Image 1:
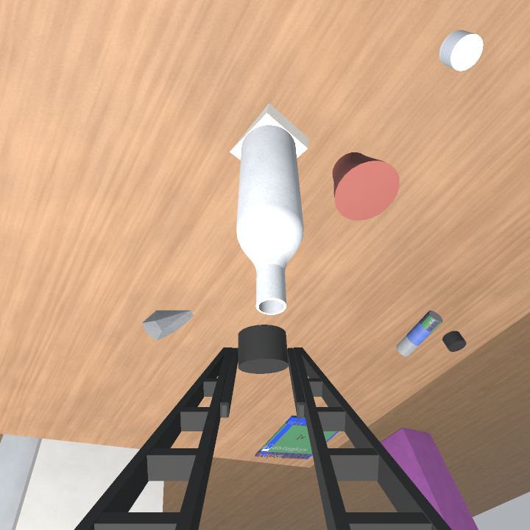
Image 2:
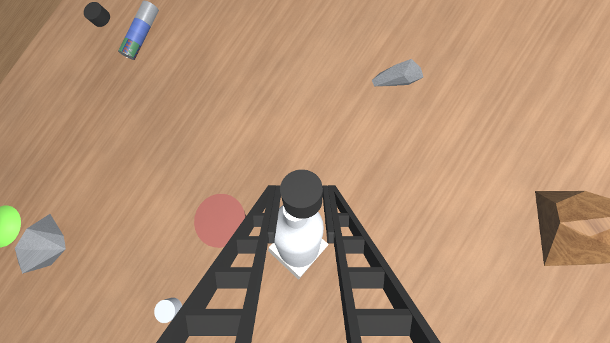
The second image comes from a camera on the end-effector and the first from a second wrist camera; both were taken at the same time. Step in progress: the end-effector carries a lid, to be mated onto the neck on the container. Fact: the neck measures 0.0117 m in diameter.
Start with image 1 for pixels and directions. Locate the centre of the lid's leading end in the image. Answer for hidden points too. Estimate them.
(262, 333)
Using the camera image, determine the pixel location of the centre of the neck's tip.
(271, 306)
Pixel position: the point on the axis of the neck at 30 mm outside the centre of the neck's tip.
(272, 383)
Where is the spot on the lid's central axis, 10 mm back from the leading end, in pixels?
(263, 360)
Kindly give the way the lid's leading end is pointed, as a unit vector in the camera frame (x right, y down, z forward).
[-0.04, -0.85, 0.53]
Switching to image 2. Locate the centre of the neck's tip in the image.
(295, 208)
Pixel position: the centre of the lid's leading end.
(302, 200)
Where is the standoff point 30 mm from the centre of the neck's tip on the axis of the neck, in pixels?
(293, 188)
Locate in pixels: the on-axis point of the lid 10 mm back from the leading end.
(301, 190)
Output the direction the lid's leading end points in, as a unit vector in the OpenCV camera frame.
[0.04, 0.47, 0.88]
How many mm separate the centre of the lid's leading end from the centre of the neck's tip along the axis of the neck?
11.0 mm
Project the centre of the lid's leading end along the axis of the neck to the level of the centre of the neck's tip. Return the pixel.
(302, 206)
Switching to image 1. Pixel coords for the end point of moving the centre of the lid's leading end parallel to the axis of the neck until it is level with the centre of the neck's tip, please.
(262, 308)
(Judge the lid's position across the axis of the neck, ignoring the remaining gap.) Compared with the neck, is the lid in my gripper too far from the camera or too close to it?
It's too far from the camera.
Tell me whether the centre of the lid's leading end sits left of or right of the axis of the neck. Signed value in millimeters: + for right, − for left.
-3.5
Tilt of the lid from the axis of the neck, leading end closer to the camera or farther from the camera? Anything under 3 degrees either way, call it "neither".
Closer
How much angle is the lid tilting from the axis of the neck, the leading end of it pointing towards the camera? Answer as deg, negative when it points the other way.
7
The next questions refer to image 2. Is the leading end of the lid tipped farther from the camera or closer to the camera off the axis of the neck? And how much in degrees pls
7 degrees closer
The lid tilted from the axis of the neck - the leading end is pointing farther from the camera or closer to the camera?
Closer
